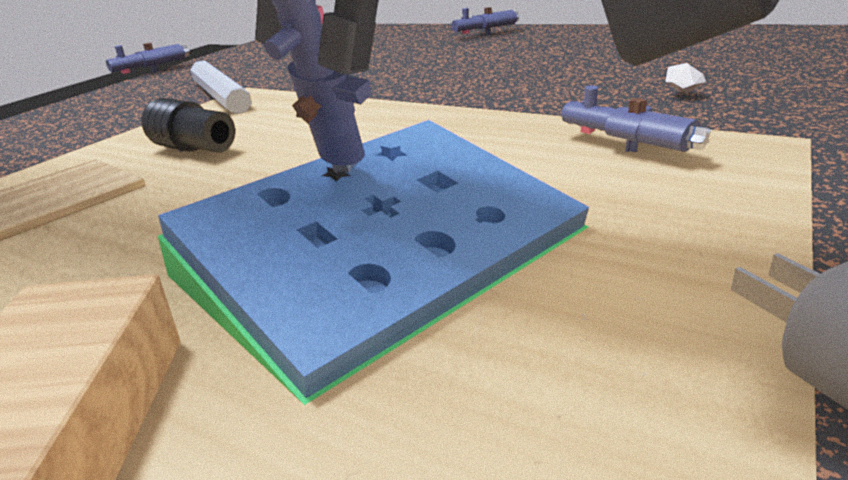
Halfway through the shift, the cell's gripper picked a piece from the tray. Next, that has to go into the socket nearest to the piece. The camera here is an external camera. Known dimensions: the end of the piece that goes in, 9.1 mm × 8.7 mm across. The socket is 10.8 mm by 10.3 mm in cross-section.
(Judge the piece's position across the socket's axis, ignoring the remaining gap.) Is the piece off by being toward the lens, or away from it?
Away from the lens, 2 mm.
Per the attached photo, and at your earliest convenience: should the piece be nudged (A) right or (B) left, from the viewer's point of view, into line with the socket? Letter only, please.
B
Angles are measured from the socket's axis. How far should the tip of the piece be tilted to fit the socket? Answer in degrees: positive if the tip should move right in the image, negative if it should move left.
-12.7°
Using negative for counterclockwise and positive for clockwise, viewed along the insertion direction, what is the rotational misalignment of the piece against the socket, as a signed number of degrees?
-16.2°
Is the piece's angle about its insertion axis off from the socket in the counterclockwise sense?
Yes.
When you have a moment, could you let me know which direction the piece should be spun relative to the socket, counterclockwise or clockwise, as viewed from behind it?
Clockwise
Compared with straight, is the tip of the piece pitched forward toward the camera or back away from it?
The tip is pitched back away from the camera.
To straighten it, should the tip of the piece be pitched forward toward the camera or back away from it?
The tip should be pitched forward toward the camera.
